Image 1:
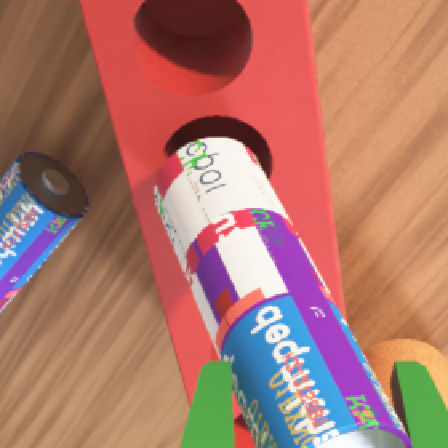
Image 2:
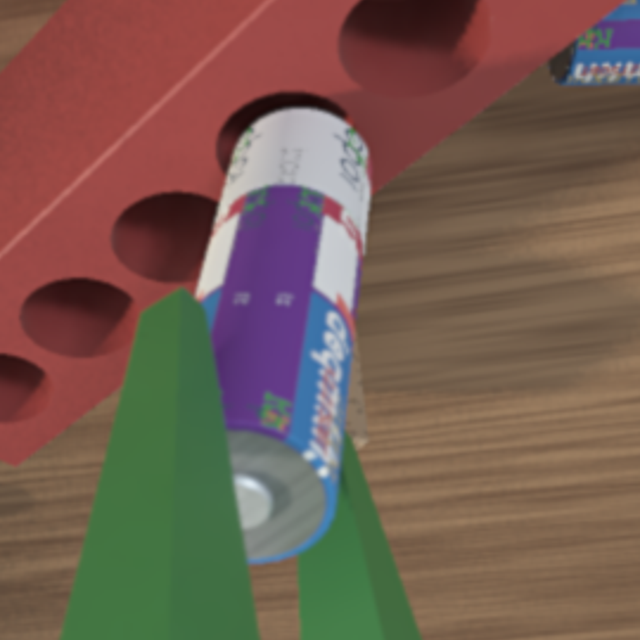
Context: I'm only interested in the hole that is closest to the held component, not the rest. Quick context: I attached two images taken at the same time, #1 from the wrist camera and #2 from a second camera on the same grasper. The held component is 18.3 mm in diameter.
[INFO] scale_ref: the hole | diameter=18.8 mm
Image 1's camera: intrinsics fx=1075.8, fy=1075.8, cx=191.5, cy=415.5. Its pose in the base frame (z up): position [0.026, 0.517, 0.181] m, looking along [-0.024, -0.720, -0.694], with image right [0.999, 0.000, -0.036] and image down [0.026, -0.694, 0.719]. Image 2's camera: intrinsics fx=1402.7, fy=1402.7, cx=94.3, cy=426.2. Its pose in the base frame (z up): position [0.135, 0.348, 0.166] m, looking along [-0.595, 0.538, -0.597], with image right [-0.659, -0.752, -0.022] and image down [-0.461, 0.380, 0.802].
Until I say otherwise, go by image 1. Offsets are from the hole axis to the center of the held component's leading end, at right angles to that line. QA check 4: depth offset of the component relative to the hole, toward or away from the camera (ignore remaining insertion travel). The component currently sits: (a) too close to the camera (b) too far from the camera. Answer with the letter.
b

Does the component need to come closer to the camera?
Yes.

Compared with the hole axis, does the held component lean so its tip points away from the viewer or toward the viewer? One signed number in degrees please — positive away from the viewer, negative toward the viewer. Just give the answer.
-1

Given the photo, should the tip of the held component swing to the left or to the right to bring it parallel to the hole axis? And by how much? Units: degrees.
17° right

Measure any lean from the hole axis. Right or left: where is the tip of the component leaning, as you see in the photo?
left

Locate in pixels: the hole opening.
[216, 165]

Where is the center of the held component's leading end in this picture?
[206, 184]

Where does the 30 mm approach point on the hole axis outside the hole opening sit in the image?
[213, 277]

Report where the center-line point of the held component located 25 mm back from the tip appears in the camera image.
[251, 278]

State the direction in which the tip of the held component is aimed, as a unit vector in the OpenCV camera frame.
[-0.26, -0.71, 0.66]

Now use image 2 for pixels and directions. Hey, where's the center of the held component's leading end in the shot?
[301, 171]

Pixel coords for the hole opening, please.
[286, 146]

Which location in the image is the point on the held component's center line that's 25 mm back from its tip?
[282, 273]

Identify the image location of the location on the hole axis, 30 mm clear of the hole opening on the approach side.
[300, 316]

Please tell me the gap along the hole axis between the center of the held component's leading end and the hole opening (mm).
4

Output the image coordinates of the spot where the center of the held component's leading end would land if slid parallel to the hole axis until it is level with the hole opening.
[299, 149]

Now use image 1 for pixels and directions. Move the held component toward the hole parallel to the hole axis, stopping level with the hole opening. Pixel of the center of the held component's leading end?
[207, 170]

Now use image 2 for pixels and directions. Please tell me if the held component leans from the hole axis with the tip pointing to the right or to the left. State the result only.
Right

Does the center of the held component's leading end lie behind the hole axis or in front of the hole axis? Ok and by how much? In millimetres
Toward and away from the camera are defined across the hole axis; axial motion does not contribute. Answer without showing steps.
1 mm behind

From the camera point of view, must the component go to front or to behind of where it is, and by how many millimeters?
To front, 1 mm
